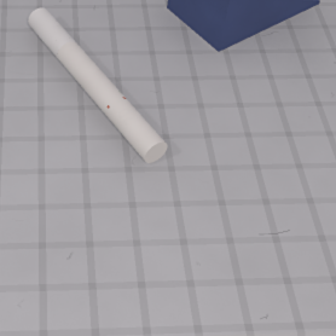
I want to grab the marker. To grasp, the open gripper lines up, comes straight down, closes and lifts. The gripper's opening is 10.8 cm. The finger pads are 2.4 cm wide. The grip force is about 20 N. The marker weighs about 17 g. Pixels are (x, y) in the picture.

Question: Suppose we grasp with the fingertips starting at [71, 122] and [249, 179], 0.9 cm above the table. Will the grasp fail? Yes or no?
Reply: Yes
